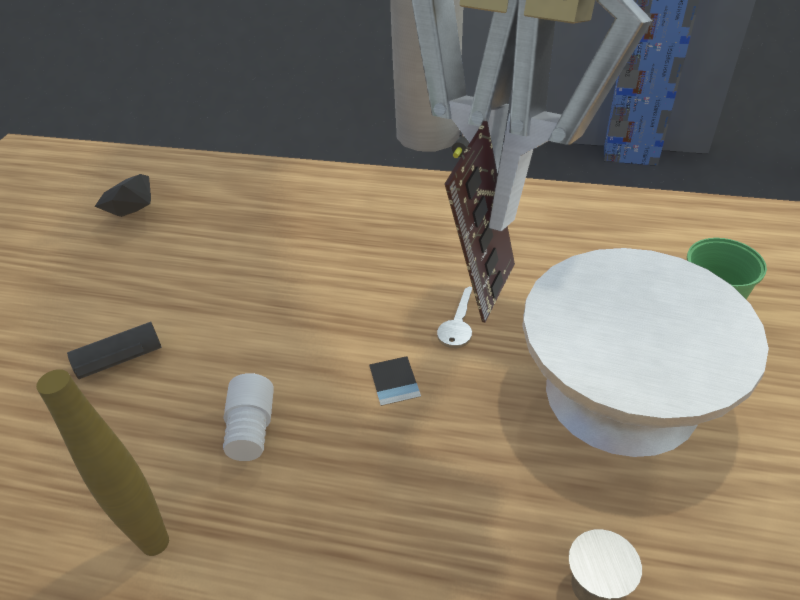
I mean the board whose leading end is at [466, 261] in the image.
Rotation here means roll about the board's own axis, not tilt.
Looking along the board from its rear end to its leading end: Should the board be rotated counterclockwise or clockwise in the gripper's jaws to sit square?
Counterclockwise
